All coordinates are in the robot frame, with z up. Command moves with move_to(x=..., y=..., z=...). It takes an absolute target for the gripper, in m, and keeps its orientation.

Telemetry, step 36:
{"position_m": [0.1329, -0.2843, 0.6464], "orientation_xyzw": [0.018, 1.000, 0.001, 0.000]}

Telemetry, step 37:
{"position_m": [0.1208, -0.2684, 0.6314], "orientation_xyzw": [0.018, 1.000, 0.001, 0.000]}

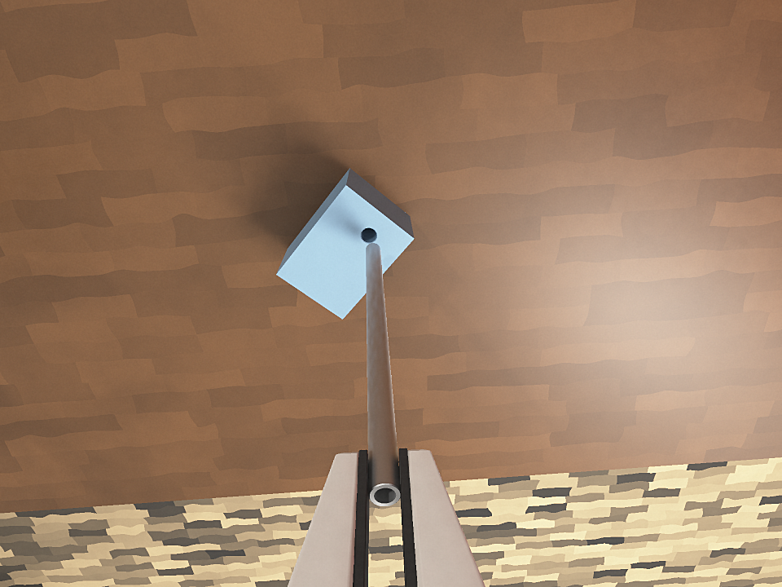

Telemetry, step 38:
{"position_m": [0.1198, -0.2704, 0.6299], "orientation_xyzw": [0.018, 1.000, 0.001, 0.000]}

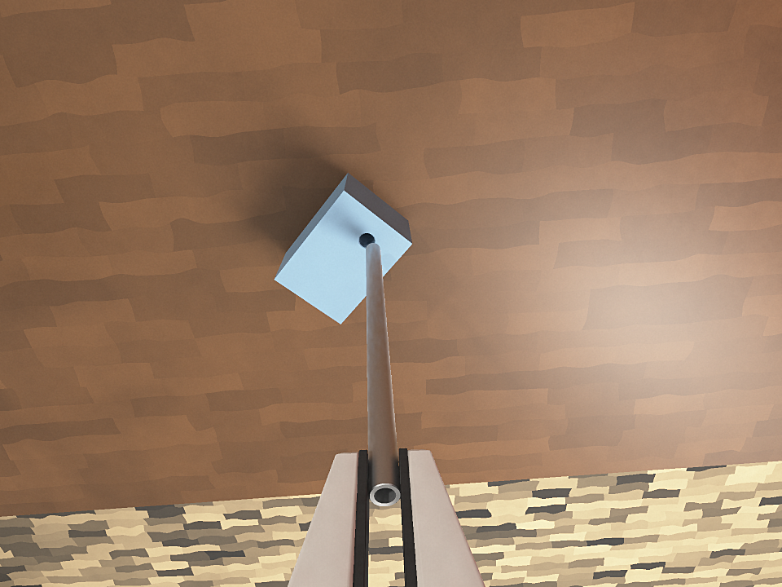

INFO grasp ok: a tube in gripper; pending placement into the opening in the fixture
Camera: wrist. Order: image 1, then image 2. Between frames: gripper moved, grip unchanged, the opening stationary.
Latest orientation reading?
[0.018, 1.000, 0.001, 0.000]

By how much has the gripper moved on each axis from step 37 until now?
[-0.0010, -0.0020, -0.0015]
